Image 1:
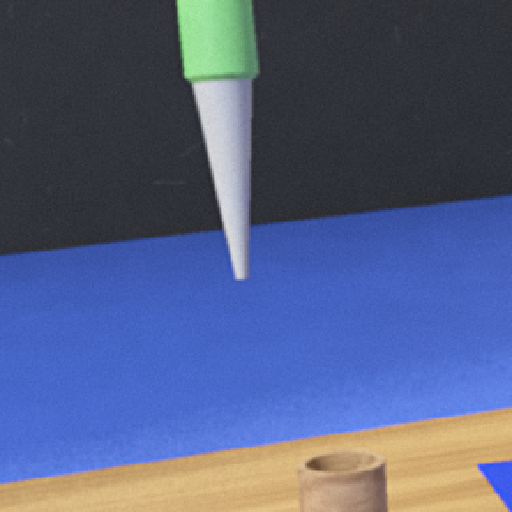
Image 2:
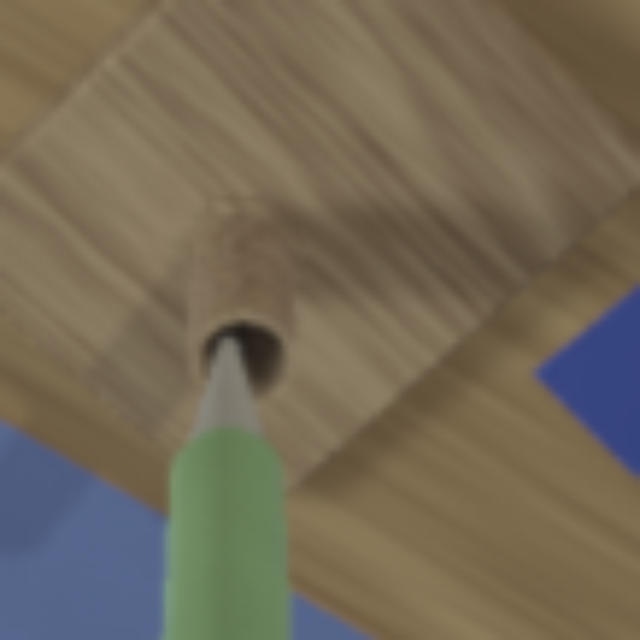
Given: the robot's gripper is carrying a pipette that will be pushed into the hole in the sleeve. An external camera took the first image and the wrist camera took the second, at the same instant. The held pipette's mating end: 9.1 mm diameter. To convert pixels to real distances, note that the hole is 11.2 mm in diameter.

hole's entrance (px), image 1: (341, 461)
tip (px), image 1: (241, 278)
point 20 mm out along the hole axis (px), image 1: (333, 337)
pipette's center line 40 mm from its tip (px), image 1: (217, 24)
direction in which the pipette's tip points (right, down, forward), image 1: [0.07, 0.99, 0.12]
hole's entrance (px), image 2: (243, 361)
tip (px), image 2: (228, 345)
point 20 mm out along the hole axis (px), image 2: (244, 436)
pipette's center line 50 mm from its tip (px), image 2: (227, 567)
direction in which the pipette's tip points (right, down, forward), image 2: [0.02, -0.43, 0.90]
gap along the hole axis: 29.0 mm
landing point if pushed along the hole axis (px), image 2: (228, 241)
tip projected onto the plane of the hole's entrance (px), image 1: (254, 453)
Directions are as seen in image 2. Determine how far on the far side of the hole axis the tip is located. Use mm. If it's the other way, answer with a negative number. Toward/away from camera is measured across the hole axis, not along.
-16.5
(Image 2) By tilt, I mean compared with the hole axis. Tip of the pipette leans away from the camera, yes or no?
Yes
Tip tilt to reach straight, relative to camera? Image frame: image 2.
2° toward the camera.
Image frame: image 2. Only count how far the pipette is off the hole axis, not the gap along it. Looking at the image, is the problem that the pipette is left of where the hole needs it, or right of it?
It's left of it.
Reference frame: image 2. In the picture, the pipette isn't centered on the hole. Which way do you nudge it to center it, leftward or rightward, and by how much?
Rightward, 1.8 mm
